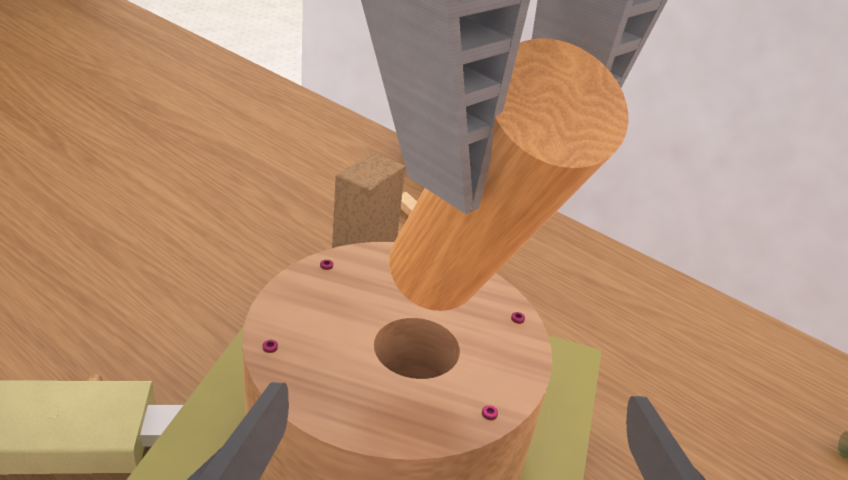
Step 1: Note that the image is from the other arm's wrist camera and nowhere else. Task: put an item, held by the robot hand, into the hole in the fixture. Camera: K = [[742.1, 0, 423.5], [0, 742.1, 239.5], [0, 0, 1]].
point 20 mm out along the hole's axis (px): x=424, y=295
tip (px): x=436, y=265

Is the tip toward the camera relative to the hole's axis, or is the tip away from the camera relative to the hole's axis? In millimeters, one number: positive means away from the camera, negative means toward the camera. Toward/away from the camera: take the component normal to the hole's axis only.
-3.0

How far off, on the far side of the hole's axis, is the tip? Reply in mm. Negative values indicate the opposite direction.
-3.0
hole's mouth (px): x=417, y=347

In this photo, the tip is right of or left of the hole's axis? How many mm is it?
1.9 mm right

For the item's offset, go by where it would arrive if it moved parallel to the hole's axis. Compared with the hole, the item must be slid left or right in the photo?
Left
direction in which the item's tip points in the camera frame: [-0.24, 0.37, 0.89]
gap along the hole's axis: 33.5 mm
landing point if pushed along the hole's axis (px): x=422, y=355

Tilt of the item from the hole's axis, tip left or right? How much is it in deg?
12° left
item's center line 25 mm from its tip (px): x=463, y=228

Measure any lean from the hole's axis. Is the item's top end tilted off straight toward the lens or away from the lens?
Toward the lens, 30 degrees.

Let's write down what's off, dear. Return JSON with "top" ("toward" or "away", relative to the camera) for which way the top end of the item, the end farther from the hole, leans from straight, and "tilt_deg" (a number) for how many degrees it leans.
{"top": "toward", "tilt_deg": 30}
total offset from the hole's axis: 3.6 mm
